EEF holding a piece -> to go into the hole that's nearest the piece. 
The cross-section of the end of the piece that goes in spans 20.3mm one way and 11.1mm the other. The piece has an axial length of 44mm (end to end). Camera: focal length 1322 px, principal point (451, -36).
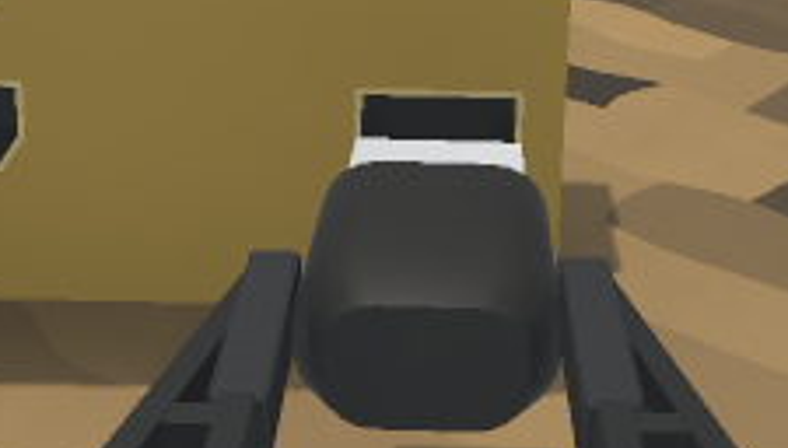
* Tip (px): (437, 182)
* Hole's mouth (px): (438, 136)
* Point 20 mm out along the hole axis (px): (437, 200)
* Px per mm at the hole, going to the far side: 6.9
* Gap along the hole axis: 14.5 mm
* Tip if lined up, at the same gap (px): (437, 181)
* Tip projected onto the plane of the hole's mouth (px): (438, 136)
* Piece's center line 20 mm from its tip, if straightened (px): (436, 258)
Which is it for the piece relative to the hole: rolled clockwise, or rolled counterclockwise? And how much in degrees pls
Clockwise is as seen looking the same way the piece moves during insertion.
0 deg
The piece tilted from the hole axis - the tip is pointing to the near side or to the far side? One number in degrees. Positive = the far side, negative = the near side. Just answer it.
2
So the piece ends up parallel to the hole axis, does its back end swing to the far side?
Yes
